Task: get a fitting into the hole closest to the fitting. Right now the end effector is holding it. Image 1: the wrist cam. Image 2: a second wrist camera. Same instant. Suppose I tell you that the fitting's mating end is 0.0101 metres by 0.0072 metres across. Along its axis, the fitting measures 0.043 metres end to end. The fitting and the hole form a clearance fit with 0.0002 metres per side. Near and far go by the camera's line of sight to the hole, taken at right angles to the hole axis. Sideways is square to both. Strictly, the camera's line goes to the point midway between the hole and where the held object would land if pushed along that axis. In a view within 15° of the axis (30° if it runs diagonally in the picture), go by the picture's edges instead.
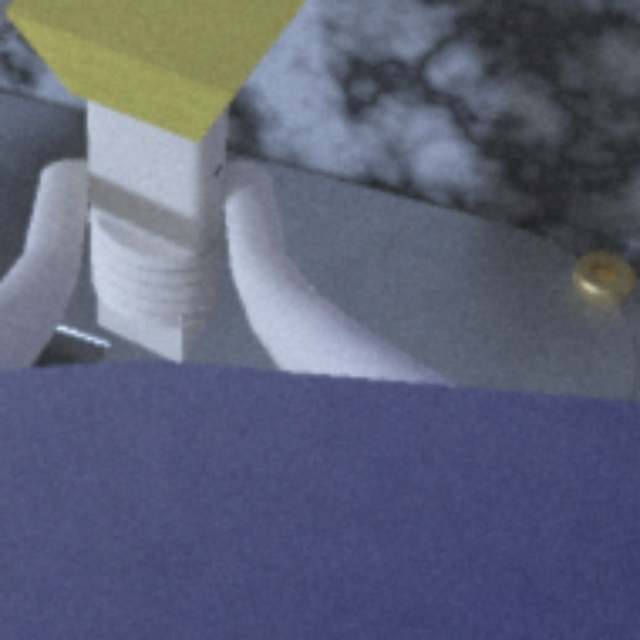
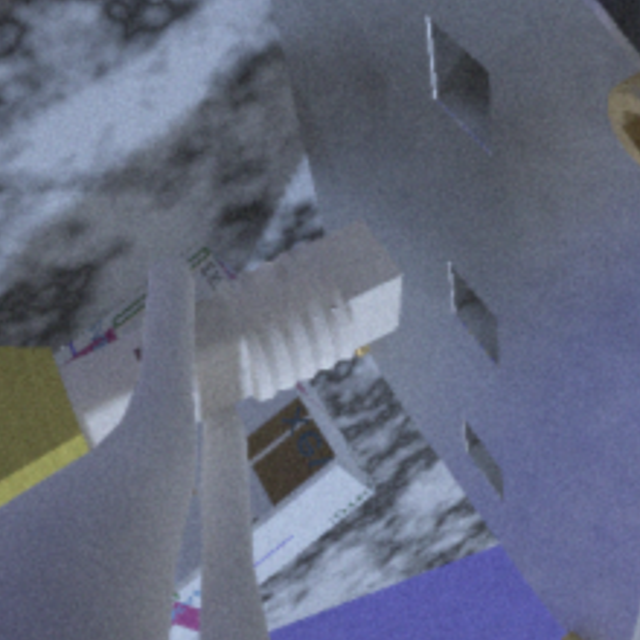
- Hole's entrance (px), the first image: (53, 356)
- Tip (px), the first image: (155, 321)
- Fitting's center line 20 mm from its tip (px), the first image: (156, 191)
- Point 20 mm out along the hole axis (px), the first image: (23, 237)
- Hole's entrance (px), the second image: (473, 315)
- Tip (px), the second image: (381, 273)
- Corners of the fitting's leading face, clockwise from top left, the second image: (364, 220), (402, 274), (398, 324), (362, 272)
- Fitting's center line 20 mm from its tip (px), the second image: (204, 359)
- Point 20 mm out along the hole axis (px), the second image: (319, 412)
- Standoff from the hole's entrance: 9 mm
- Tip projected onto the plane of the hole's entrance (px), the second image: (451, 231)
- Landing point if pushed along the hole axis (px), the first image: (163, 371)

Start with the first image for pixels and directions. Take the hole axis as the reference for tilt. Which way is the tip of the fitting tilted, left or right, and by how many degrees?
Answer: Left, 5.9 degrees

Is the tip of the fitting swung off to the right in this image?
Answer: No.

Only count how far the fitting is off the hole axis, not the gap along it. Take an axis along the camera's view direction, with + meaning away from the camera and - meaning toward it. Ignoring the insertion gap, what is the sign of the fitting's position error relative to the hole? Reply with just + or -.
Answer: -

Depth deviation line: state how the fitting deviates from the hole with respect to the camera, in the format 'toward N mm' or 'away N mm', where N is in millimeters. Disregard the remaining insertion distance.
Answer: toward 5 mm

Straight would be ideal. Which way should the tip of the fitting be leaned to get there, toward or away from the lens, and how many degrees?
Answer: Toward the lens, 2.2°

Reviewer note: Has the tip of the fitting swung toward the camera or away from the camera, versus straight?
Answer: The tip has swung 2.2° away from the camera.

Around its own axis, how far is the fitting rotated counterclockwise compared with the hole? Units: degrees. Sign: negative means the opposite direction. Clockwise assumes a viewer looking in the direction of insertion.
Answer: -3.2

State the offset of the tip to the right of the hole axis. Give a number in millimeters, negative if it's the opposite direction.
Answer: 12

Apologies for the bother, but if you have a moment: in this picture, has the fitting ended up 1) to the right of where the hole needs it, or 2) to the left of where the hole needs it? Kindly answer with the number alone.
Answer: 1

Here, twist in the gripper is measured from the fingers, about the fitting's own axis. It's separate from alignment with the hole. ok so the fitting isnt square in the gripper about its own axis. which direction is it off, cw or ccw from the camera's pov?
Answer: cw

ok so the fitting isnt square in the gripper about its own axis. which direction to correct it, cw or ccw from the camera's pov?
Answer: ccw

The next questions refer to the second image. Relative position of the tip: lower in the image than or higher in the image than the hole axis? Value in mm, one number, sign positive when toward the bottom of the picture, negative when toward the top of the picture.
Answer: -8

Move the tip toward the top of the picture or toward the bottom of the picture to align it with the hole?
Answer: Down

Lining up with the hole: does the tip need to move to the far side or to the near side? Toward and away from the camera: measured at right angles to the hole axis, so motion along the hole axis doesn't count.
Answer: Far side

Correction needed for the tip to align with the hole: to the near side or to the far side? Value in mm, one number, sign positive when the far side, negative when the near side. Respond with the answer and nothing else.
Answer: 10
